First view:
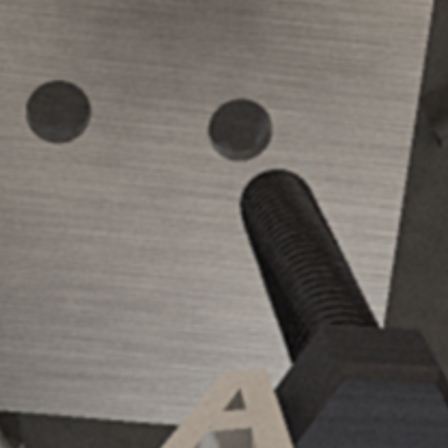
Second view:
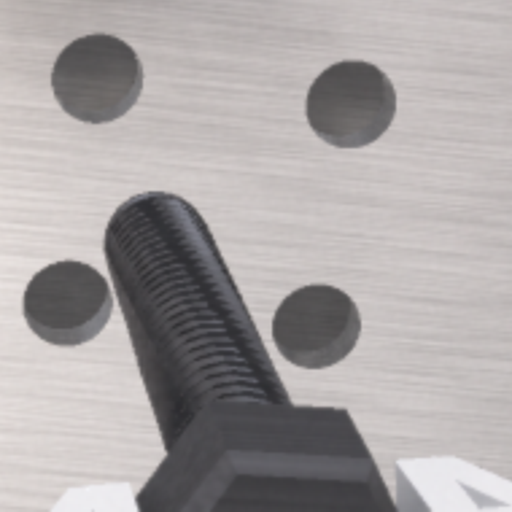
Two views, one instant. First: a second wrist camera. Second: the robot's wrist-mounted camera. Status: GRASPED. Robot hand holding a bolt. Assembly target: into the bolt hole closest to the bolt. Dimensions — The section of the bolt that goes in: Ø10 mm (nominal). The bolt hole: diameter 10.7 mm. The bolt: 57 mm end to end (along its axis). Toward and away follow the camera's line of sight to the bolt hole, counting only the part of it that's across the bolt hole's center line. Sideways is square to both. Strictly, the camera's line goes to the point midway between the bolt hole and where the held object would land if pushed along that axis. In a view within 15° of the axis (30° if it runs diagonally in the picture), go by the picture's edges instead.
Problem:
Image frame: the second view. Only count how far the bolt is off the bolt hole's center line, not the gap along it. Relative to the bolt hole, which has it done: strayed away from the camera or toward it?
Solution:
away
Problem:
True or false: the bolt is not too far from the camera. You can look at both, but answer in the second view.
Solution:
False
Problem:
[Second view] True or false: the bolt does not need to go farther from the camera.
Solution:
True
